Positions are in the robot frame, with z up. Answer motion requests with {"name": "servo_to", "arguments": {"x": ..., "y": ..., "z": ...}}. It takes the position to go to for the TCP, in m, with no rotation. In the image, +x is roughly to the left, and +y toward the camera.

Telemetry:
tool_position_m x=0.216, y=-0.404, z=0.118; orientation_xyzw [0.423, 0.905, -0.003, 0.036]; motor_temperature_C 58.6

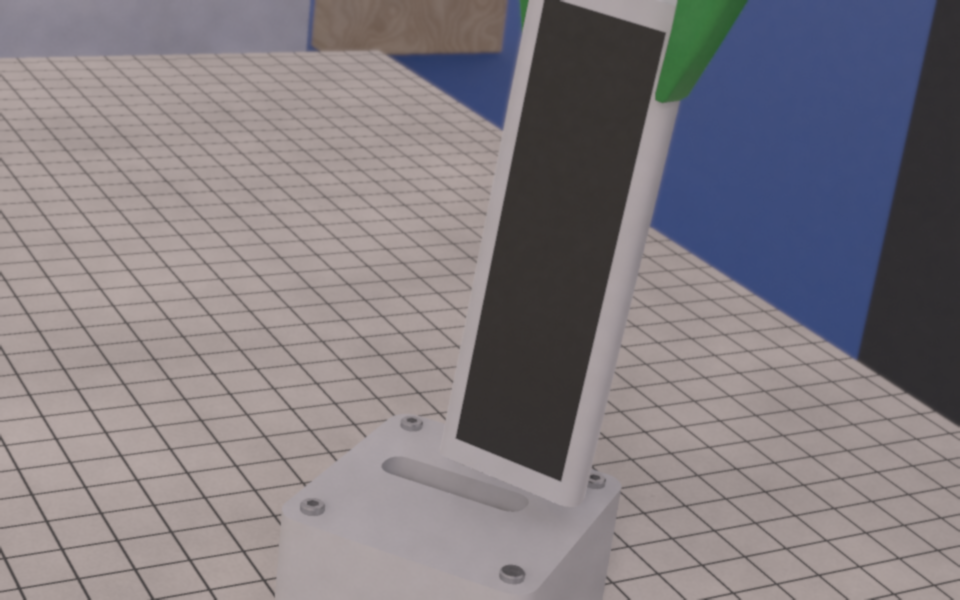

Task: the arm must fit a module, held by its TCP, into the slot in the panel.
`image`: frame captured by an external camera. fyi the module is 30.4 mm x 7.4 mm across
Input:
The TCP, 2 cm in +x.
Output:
{"name": "servo_to", "arguments": {"x": 0.236, "y": -0.404, "z": 0.118}}
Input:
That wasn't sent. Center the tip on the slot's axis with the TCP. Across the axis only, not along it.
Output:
{"name": "servo_to", "arguments": {"x": 0.226, "y": -0.411, "z": 0.118}}
